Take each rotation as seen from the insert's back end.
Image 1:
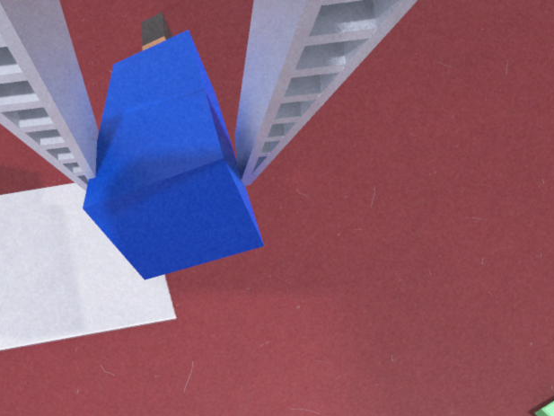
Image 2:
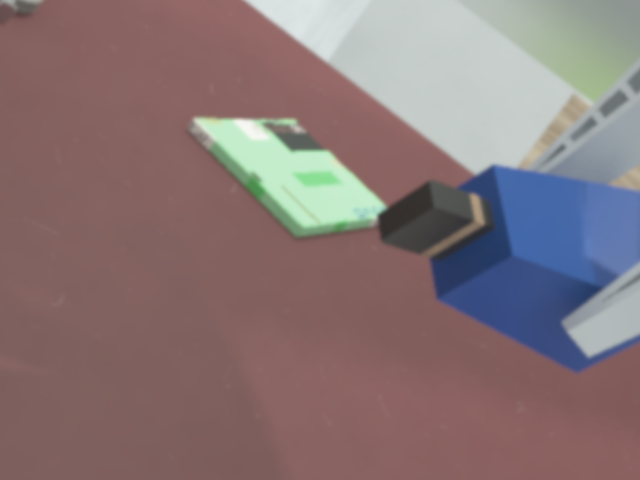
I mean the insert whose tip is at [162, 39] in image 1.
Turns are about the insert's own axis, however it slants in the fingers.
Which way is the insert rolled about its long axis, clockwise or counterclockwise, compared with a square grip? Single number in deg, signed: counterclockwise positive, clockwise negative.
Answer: 19.2
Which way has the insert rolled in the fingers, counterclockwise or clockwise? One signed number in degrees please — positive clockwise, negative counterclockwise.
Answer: -19.2
